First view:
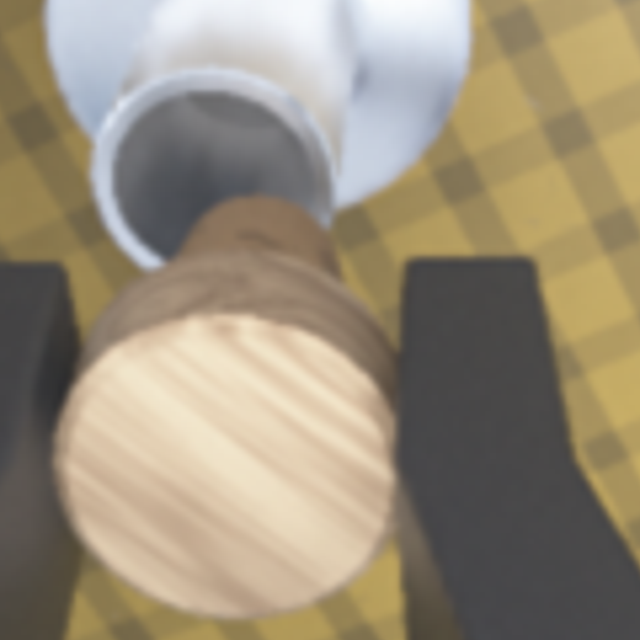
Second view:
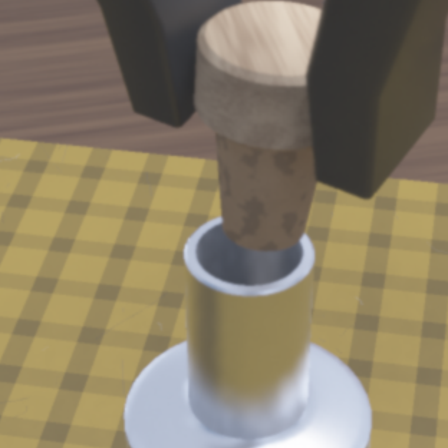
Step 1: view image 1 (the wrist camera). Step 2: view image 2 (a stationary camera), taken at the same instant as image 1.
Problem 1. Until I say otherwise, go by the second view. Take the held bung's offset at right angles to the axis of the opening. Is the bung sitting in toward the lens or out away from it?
in

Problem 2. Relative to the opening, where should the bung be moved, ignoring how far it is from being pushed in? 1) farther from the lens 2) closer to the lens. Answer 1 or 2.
1
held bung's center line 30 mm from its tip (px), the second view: [278, 55]
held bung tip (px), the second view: [263, 226]
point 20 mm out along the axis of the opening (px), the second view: [250, 149]
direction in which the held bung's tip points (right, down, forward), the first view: [-0.05, -0.34, 0.94]
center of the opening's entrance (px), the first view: [213, 185]

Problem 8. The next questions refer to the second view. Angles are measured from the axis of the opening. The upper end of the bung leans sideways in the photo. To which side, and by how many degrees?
Right, 3°

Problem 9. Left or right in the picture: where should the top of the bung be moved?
Left
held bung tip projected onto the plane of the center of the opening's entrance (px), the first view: [270, 218]
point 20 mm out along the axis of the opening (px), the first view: [182, 300]
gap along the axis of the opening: 9 mm
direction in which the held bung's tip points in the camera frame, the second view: [-0.06, 0.78, 0.62]
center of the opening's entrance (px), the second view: [249, 250]

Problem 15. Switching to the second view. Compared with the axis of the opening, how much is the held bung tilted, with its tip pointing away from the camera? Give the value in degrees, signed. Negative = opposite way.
-2
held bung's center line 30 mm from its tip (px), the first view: [231, 459]
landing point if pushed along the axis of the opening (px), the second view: [262, 271]
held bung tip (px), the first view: [260, 269]

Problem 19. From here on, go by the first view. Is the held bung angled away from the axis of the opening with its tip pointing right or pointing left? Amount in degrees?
left, 1°
